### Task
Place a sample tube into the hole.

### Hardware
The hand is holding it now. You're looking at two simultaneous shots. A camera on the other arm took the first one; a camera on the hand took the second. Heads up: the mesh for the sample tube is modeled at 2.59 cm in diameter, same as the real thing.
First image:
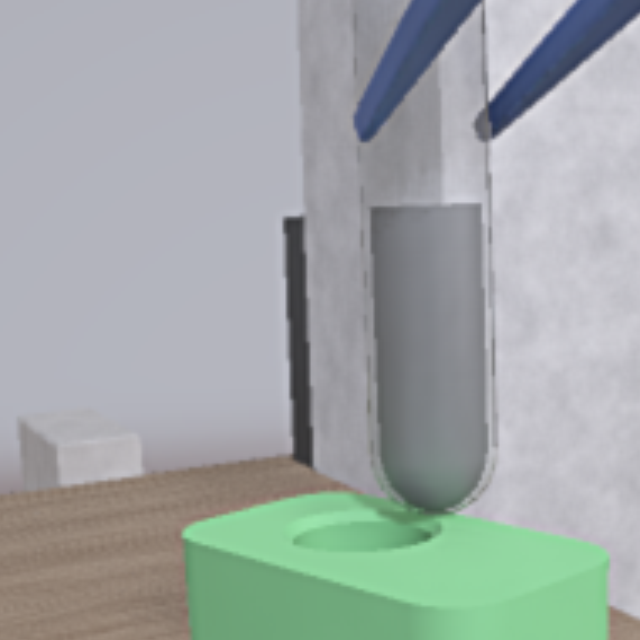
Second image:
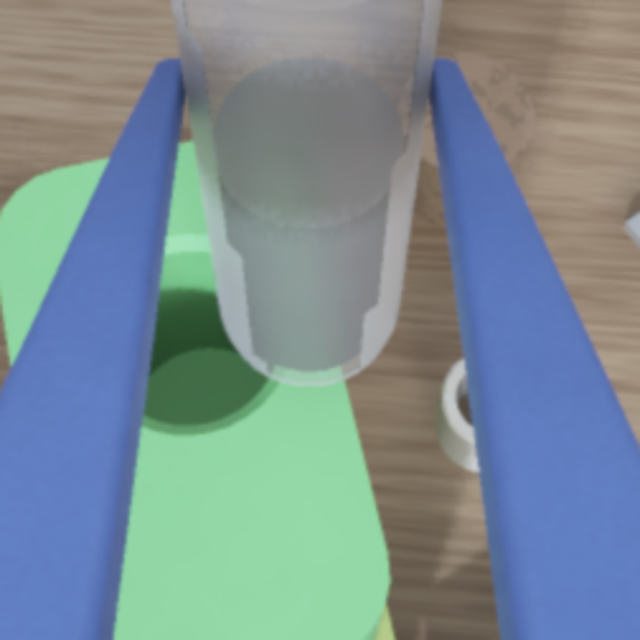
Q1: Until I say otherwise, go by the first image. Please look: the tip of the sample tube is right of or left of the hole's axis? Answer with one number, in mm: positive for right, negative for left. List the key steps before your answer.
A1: Lower end at (435, 513), hole at (361, 529)
Gap along the axis ≈ 0.2 mm
Pushed straight in, it lands at (435, 514)
Its miss has a component of 74.0 px right
Scale that way ≈ 5.0 px/mm
Offset = 74.0 / 5.0 = 14.8 mm
So: +14.8

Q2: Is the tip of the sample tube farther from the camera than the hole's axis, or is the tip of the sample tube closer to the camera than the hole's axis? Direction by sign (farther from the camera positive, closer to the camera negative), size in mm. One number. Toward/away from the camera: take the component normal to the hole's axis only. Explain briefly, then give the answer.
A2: The first image: lower end at (435, 513), hole at (361, 529)
The second image: lower end at (309, 325), hole at (188, 331)
Let g be the gap along the axis, d the offset away from the first image's camera, and s the offset to the right in the first image
s ≈ 14.8 mm
In the first image it looks 2.8 mm out along the axis: 0.97 g + 0.26 d - 0.01 s = 2.8
In the second image it looks 17.8 mm across the axis (right is positive): 0.72 d + 0.7 s = 17.8
Solving: g = 0.3 mm, d = 10.3 mm
So: +10.3

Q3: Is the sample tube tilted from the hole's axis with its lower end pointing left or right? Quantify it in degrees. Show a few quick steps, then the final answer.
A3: Lower end at (435, 513)
50 mm back along its center line: (427, 265)
If it were straight, that would be at (430, 265)
The difference has a component of 2.4 px left
At about 5.09 px/mm, that's 2.4 / 5.09 = 0.5 mm
Its rear end leans asin(0.5 / 50) = 1° that way, so its lower end points right
So: Right, 1°
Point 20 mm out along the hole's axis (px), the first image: (358, 428)
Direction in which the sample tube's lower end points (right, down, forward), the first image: [0.04, 0.96, 0.28]
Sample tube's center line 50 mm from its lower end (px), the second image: (308, 184)
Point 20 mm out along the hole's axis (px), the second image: (178, 284)
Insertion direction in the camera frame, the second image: [0.00, 0.45, 0.89]
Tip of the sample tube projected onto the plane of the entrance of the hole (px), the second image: (309, 325)
